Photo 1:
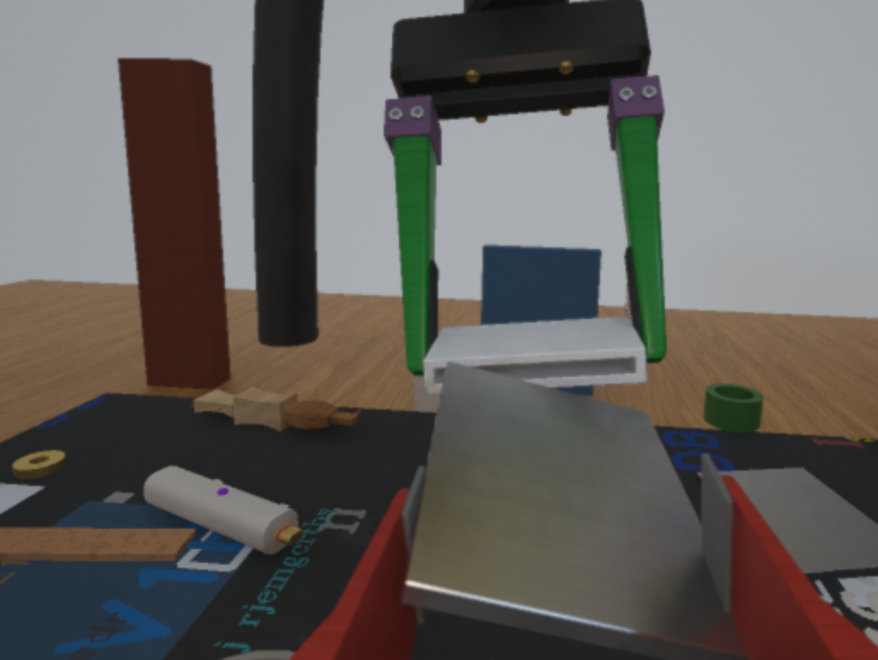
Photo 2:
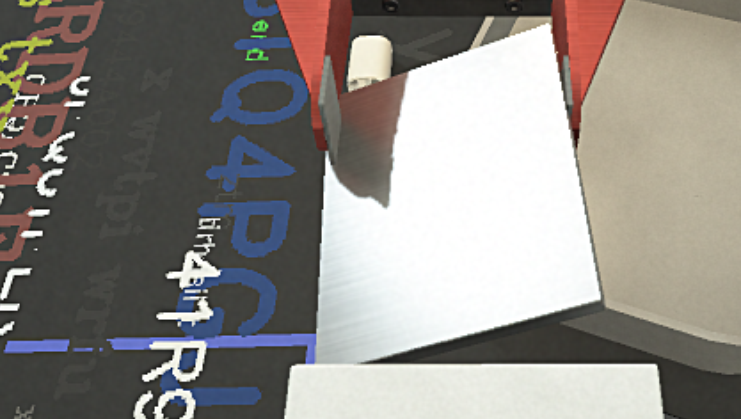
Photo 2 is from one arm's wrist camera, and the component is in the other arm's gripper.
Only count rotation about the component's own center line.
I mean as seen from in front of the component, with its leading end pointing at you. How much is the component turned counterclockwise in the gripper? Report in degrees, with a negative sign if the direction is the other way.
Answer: 21
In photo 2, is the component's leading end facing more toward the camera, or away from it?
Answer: toward
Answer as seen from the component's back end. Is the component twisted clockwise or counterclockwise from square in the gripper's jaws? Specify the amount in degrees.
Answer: clockwise, 21°
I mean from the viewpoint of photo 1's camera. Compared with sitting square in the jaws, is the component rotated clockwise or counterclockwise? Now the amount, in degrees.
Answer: clockwise, 21°
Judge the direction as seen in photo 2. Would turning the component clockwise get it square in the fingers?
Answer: yes
